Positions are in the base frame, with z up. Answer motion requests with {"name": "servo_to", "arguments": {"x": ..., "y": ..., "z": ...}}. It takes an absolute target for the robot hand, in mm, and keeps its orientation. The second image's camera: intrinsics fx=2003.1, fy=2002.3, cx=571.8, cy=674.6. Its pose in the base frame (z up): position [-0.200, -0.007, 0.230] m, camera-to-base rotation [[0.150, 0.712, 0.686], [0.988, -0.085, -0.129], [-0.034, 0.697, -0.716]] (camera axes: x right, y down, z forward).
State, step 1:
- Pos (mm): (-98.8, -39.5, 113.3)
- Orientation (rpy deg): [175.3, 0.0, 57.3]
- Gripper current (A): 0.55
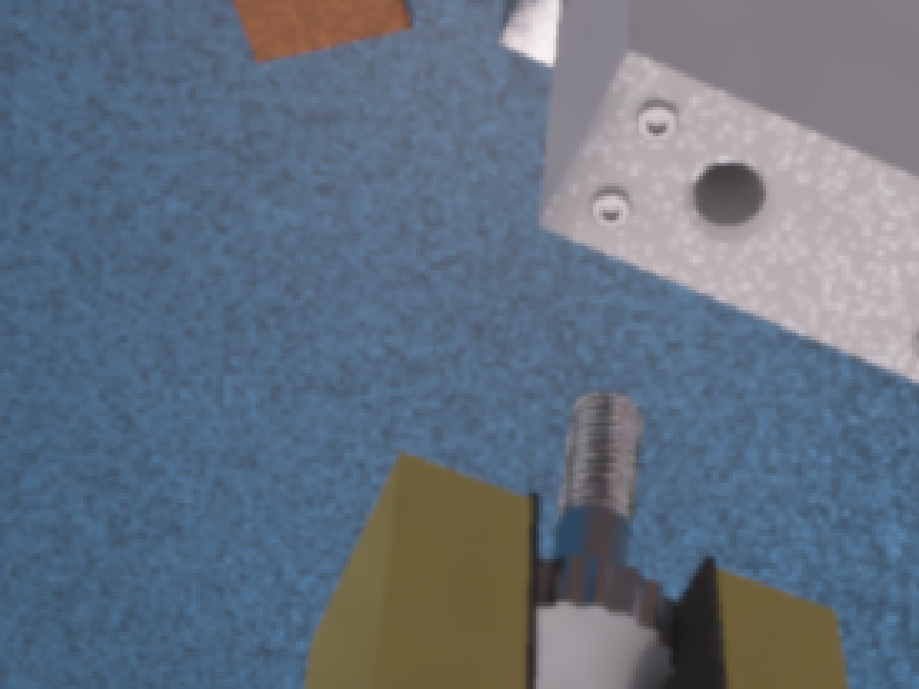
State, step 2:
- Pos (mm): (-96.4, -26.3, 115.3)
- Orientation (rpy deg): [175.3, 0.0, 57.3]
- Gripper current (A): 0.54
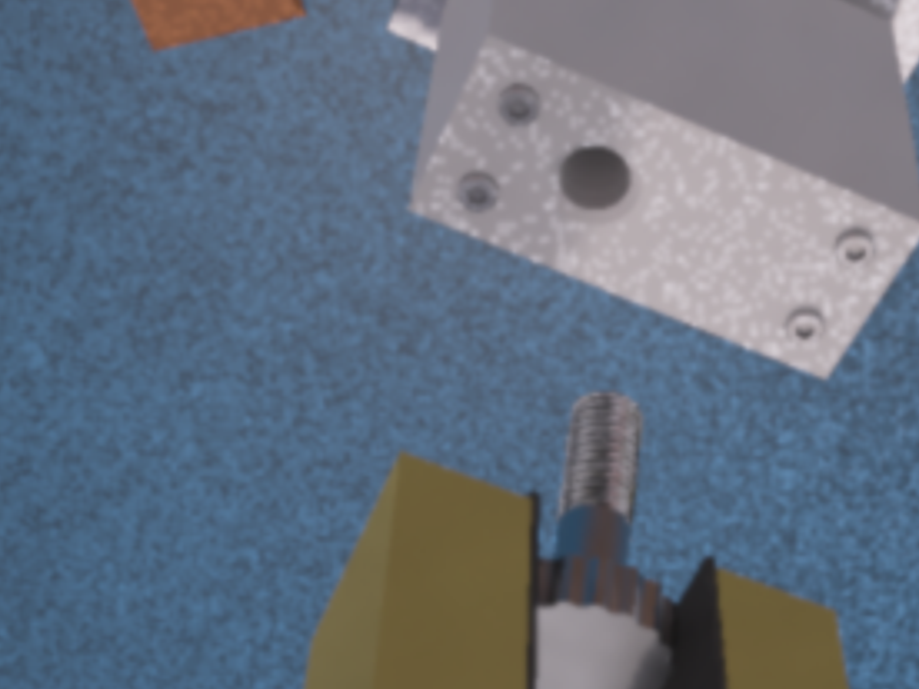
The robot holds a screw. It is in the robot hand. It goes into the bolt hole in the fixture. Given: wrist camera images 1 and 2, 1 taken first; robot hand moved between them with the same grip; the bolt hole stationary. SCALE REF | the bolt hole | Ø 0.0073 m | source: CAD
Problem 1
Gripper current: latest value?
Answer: 0.54 A
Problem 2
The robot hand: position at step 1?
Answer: (-98.8, -39.5, 113.3)
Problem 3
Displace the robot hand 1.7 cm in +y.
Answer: {"name": "servo_to", "arguments": {"x": -96.4, "y": -9.3, "z": 115.3}}
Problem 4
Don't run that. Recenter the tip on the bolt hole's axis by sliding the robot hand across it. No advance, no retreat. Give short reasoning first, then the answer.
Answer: Now at (-96.4, -26.3, 115.3)
Move by (4.9, -3.0, 0.0)
x: -96.4 + 4.9 = -91.5
y: -26.3 - 3.0 = -29.3
z: 115.3 + 0.0 = 115.3
=> {"name": "servo_to", "arguments": {"x": -91.5, "y": -29.3, "z": 115.3}}
